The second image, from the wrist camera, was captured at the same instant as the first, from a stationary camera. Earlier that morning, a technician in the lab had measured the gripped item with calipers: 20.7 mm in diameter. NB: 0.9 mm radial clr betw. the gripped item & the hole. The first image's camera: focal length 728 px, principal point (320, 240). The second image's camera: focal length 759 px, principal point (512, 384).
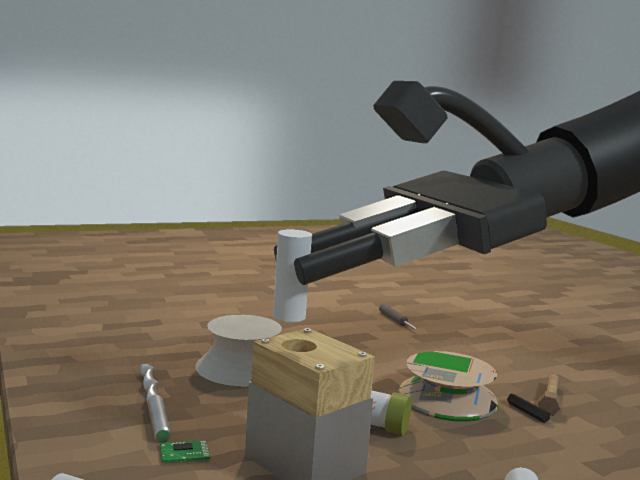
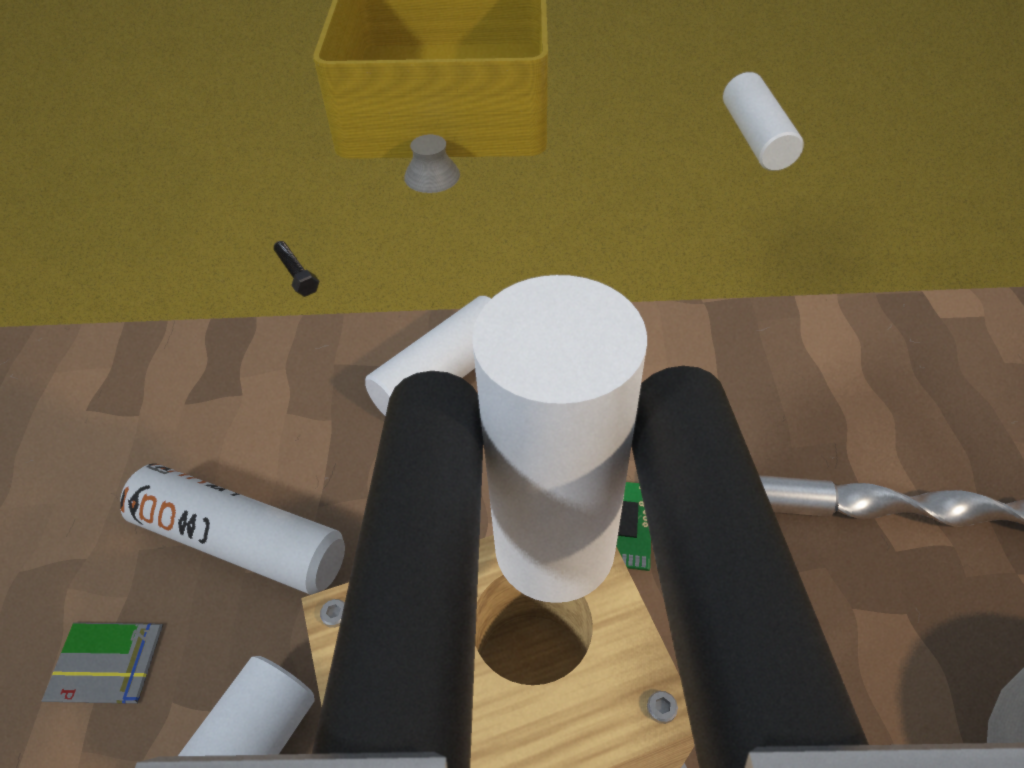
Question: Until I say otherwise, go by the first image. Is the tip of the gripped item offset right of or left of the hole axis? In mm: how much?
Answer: 8 mm left

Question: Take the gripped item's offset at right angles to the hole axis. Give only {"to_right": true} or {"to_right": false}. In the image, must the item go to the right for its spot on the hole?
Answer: {"to_right": true}

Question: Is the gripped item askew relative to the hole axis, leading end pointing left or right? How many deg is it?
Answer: 0°

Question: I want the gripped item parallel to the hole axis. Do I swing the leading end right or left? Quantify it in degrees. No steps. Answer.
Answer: 0°

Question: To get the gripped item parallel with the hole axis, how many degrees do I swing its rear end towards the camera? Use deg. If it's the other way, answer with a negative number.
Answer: -1

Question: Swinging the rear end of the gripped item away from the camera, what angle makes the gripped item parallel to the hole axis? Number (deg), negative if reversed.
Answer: 1

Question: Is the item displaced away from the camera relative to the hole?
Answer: Yes

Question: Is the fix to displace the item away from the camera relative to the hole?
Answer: No

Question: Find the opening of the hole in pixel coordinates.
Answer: (299, 345)

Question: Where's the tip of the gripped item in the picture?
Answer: (289, 317)

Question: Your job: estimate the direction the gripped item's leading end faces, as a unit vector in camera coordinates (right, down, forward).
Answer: [-0.08, 0.97, 0.22]

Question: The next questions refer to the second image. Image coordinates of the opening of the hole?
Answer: (532, 623)

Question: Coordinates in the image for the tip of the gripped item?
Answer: (554, 548)

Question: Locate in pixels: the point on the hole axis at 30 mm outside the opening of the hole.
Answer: (531, 549)

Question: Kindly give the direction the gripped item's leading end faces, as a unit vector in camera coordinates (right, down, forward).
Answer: [0.03, 0.63, 0.77]

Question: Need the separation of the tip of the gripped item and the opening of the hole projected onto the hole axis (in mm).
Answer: 18

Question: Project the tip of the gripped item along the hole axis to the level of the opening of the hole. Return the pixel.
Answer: (553, 590)

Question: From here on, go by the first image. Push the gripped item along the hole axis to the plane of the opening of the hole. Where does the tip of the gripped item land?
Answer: (287, 344)
